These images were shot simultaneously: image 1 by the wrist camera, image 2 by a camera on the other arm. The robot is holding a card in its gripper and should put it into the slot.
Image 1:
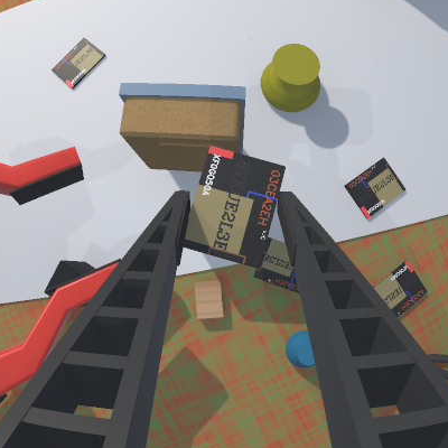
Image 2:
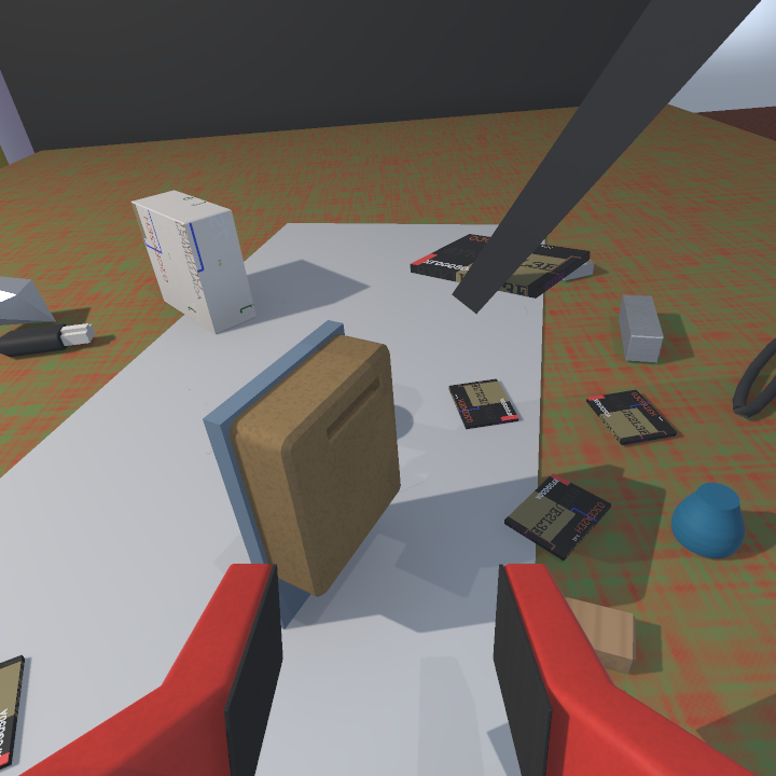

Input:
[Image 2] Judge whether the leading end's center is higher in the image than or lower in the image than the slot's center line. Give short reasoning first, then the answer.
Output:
Leading end at (440, 252), slot at (356, 406)
Gap along the axis ≈ 13.8 mm
Pushed straight in, it lands at (391, 245)
Its miss has a component of 165.0 px up in the image
Scale that way ≈ 3.92 px/mm
Offset = 165.0 / 3.92 = 42.1 mm
So: higher
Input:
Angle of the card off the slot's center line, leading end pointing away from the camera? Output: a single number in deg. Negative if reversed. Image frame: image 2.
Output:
11
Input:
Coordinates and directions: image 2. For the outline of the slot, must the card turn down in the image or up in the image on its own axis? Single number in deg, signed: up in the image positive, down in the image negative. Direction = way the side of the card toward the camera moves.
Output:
-2
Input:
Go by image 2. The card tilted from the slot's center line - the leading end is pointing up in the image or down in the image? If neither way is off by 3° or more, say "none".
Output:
up
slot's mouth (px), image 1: (189, 144)
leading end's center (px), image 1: (247, 156)
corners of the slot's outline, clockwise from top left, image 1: (157, 141), (220, 144), (220, 147), (159, 144)
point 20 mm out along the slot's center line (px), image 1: (184, 192)
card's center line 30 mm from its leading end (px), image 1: (221, 250)
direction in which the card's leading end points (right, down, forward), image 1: [0.28, -0.94, 0.20]
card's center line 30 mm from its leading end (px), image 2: (556, 272)
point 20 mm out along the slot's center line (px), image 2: (426, 426)
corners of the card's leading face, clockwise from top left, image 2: (409, 263), (468, 233), (469, 241), (410, 272)
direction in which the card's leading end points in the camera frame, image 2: [-0.75, -0.29, 0.60]
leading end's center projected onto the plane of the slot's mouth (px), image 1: (250, 115)
